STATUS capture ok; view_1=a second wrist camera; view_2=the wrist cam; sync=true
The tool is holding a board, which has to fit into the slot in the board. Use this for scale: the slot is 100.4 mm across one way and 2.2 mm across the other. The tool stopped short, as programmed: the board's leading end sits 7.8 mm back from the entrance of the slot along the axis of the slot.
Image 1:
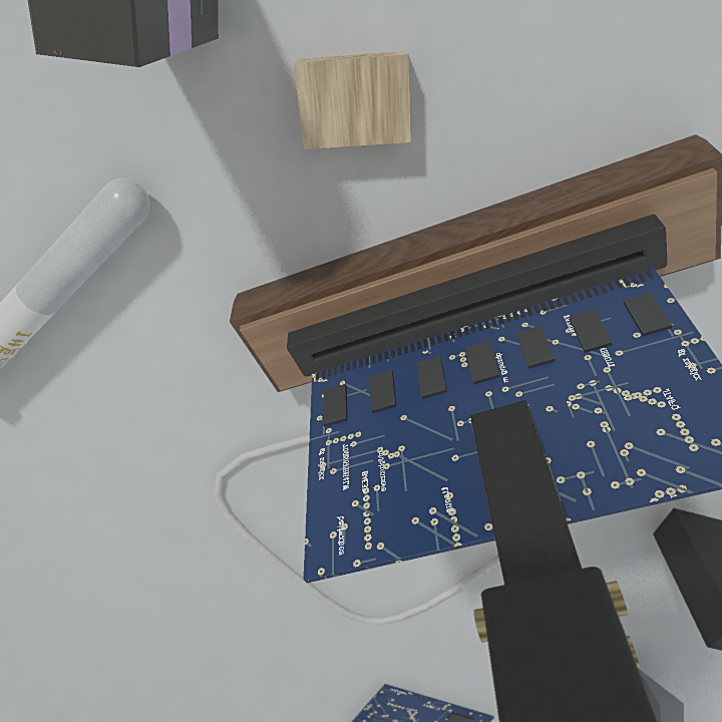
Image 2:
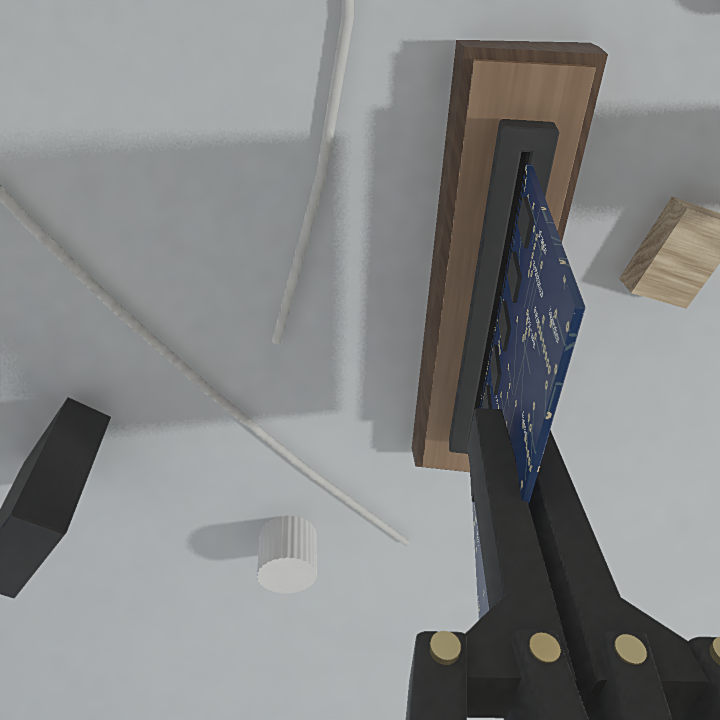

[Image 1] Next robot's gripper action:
It's lined up and straight, so slide it straight in.
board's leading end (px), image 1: (473, 325)
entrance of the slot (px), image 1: (468, 309)
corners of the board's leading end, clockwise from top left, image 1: (320, 370), (644, 271), (644, 275), (322, 374)
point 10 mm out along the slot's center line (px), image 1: (474, 330)
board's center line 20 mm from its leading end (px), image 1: (486, 373)
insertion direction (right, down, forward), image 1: [-0.03, -0.67, 0.74]
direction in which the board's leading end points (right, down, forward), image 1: [-0.03, -0.67, 0.74]
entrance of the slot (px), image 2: (494, 321)
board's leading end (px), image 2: (495, 335)
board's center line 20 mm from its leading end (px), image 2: (501, 377)
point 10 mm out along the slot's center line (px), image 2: (496, 339)
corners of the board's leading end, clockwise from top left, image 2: (523, 174), (530, 174), (475, 452), (470, 451)
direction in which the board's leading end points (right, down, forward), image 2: [0.11, -0.59, 0.80]
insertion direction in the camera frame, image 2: [0.12, -0.58, 0.80]
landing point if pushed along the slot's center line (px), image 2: (494, 321)
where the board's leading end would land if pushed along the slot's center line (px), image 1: (468, 309)
